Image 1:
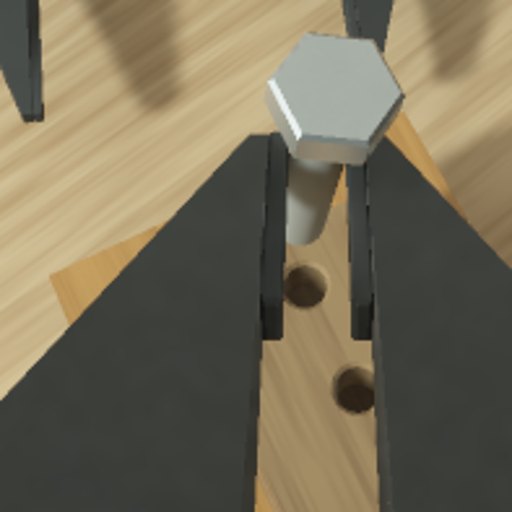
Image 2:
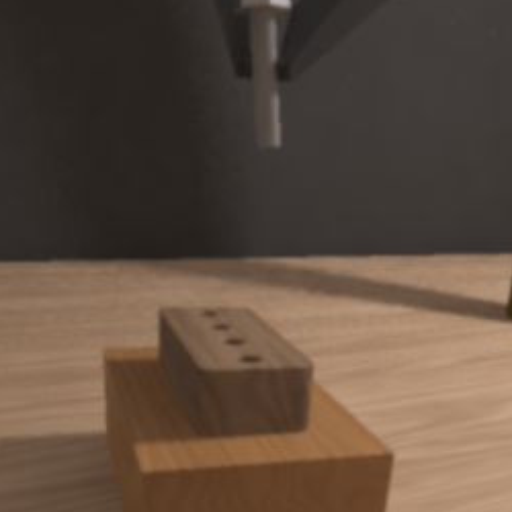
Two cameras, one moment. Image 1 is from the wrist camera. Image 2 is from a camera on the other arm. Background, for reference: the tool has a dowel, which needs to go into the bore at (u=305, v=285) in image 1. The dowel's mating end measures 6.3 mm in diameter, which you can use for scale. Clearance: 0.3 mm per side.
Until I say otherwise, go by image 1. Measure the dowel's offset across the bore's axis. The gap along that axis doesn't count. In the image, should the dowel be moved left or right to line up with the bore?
Right
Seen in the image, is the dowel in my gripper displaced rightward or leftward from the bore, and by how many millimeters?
Leftward, 1 mm
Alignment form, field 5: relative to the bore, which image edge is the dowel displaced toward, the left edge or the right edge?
Left edge
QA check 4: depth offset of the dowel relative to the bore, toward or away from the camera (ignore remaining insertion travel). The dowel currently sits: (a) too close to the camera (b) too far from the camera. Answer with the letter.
a
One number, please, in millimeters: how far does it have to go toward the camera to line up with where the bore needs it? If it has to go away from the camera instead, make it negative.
-11 mm
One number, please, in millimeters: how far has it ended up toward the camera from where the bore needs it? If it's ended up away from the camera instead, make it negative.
+11 mm
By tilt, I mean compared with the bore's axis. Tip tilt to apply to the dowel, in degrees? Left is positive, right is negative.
-7°
